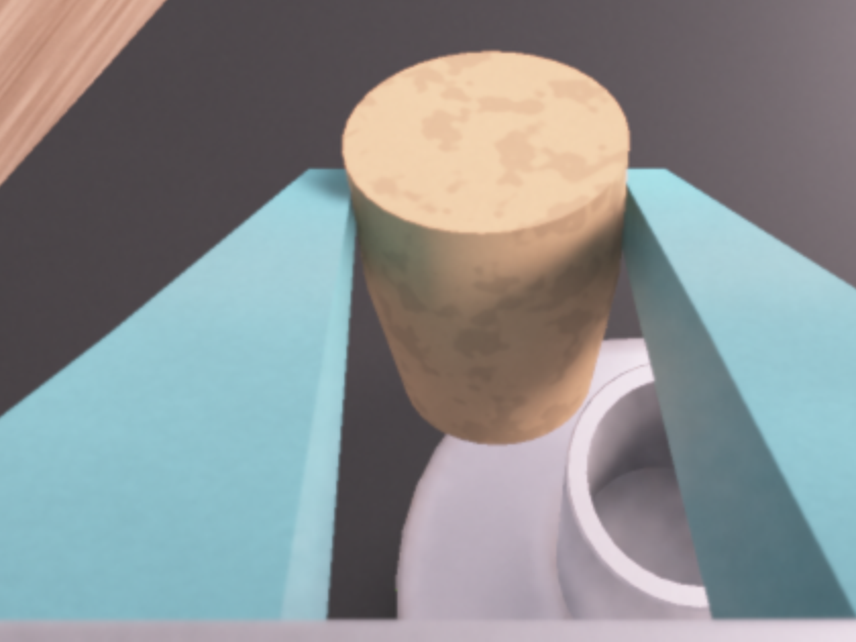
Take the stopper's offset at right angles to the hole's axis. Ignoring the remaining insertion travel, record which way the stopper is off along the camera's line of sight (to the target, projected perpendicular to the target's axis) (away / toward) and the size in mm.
Toward, 10 mm
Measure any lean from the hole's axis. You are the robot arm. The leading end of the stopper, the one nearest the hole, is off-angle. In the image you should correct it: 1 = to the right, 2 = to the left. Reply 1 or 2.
2
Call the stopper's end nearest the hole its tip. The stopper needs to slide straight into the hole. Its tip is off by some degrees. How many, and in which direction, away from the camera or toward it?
18 degrees, toward the camera.
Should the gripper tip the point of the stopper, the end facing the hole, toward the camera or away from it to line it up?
Away from it
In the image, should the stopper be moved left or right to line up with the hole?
Right
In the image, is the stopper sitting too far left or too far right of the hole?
Left
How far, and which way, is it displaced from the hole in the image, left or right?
23 mm left
